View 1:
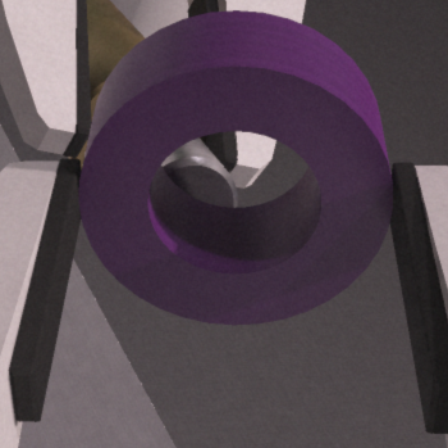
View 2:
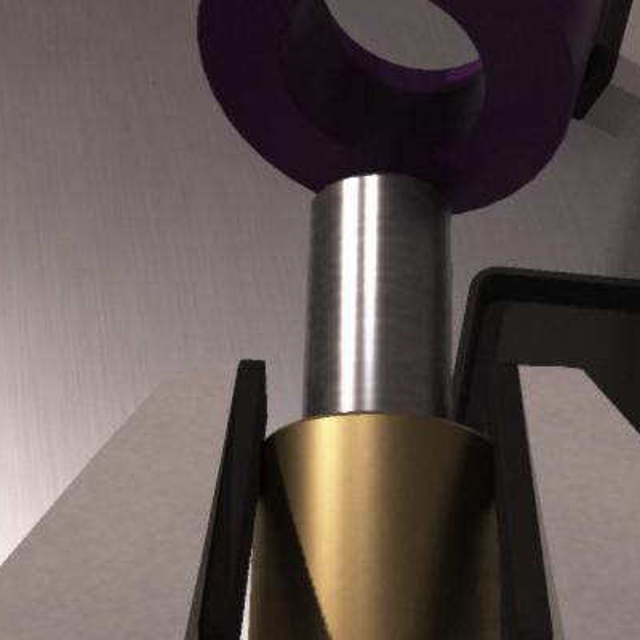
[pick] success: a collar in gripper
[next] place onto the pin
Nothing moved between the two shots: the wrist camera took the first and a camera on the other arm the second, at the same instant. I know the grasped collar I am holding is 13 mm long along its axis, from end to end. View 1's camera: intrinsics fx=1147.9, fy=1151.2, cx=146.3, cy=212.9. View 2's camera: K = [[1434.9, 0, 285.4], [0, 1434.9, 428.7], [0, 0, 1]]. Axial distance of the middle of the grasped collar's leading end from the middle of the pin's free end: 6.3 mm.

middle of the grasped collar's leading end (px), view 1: [235, 142]
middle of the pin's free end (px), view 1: [189, 208]
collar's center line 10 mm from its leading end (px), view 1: [234, 189]
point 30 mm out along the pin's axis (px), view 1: [273, 325]
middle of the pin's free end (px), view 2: [379, 204]
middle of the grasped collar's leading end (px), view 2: [379, 75]
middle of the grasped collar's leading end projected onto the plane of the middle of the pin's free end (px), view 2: [378, 137]
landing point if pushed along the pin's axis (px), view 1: [218, 124]
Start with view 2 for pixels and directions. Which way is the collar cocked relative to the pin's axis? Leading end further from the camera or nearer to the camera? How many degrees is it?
16 degrees nearer
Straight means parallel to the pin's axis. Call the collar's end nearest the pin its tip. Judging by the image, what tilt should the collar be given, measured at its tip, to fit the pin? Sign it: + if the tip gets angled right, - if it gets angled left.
15°
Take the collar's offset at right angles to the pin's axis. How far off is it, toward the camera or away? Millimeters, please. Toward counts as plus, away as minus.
+11 mm
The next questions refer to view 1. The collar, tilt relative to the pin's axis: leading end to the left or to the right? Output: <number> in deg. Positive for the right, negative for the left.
19
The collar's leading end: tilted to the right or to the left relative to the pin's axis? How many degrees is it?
19 degrees right
